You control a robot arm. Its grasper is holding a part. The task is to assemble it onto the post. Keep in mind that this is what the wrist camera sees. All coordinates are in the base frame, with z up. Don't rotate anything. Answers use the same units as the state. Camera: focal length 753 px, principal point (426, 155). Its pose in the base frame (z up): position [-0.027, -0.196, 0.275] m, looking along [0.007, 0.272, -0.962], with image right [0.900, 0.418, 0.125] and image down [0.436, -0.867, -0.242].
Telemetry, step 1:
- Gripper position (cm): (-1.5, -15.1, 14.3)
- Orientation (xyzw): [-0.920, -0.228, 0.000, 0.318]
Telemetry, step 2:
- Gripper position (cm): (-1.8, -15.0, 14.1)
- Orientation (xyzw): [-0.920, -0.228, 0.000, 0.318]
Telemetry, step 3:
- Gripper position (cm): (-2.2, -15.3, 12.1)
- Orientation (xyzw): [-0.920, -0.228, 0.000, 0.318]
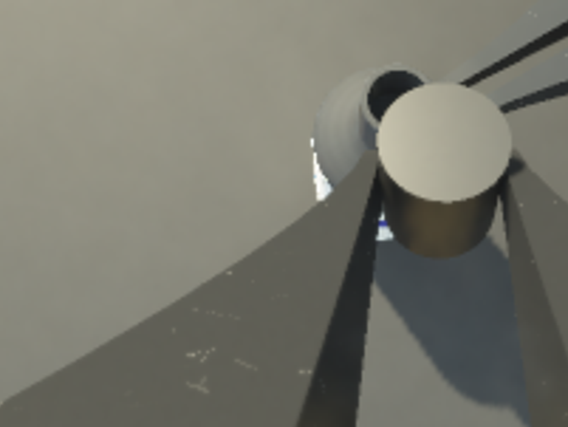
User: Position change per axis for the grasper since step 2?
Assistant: (-0.4, -0.3, -2.0)
